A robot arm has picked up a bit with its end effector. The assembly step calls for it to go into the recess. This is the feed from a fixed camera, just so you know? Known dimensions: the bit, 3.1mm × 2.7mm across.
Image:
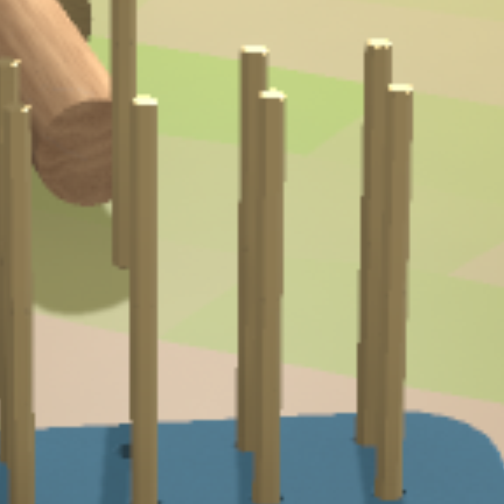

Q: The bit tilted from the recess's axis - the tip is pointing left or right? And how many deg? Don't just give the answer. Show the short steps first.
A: Tip at [124, 264]
30 mm back along its center line: [123, 35]
If it were straight, that would be at [124, 35]
The difference has a component of 0.5 px left
At about 8.5 px/mm, that's 0.5 / 8.5 = 0.1 mm
Its rear end leans asin(0.1 / 30) = 0° that way
Answer: 0 degrees
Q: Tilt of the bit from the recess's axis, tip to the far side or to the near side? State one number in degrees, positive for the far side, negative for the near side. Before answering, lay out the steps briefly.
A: If it were straight, the bit would be seen about 65° from end-on
It's seen about 65° from end-on
Its rear end leans 65 - 65 = 0°
Answer: 0
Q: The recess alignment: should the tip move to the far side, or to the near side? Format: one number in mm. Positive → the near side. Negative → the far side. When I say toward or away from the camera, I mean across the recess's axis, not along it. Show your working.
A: Tip at [124, 264], recess at [130, 450]
Gap along the axis ≈ 12.3 mm
Pushed straight in, it lands at [124, 356]
Its miss has a component of 94.6 px to the far side
Scale that way ≈ 3.74 px/mm
Offset = 94.6 / 3.74 = 25.3 mm
Answer: 25.3
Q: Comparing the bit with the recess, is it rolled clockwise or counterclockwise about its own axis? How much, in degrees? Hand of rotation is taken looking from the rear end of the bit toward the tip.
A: Hard to tell from this view: probably between 9 degrees clockwise and 55 degrees counterclockwise. I'd look again from closer, or from another side.
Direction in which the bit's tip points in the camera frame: [0.06, 0.91, 0.42]
